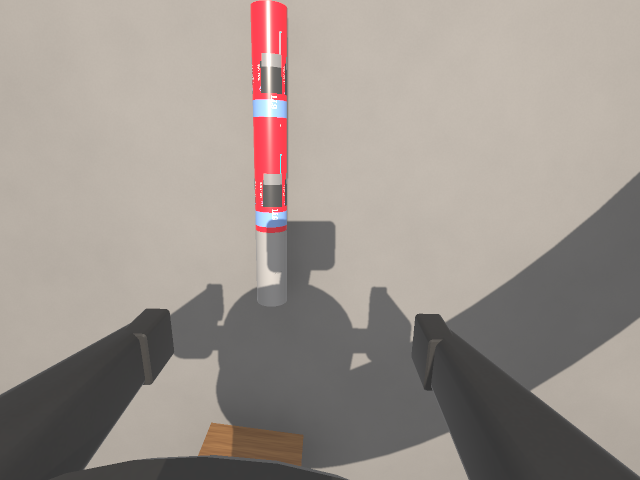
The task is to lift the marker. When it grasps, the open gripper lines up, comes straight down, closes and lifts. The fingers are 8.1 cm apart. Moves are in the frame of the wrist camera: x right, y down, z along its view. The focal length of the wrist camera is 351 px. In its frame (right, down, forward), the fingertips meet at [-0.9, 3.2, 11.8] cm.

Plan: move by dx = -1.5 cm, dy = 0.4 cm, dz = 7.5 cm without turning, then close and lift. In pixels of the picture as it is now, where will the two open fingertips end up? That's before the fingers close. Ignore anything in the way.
[201, 302] and [348, 305]

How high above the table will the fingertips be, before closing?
0.8 cm

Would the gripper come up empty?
No.

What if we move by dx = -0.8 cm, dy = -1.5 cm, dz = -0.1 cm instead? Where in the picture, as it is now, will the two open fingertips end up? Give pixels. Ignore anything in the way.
[146, 288] and [388, 292]

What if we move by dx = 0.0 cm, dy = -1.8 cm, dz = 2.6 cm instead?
[199, 271] and [395, 274]

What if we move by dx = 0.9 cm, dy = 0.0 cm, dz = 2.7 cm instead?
[222, 314] and [418, 318]
